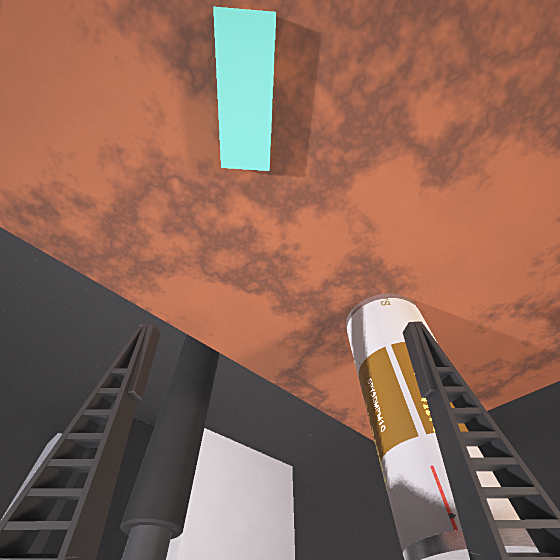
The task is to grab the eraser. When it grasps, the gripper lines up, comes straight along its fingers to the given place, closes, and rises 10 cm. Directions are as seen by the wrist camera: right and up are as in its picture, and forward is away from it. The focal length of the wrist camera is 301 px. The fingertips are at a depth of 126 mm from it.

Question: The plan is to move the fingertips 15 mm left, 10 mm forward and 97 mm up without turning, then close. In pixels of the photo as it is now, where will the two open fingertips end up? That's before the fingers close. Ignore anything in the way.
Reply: (134, 110) and (363, 108)

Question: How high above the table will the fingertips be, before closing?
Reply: 8 mm

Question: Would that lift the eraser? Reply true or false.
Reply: true
